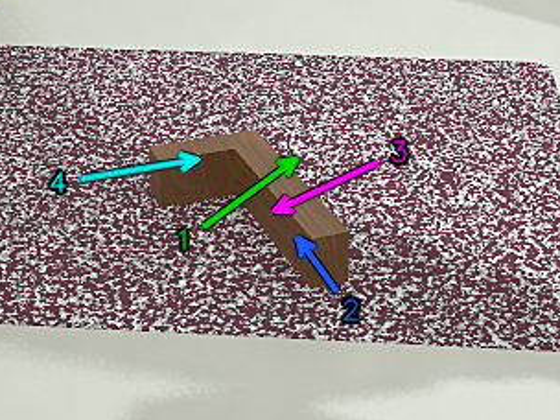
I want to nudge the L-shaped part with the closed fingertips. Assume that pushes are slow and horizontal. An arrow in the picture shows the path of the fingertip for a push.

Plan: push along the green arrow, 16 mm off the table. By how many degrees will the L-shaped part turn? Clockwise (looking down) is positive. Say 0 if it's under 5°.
-44
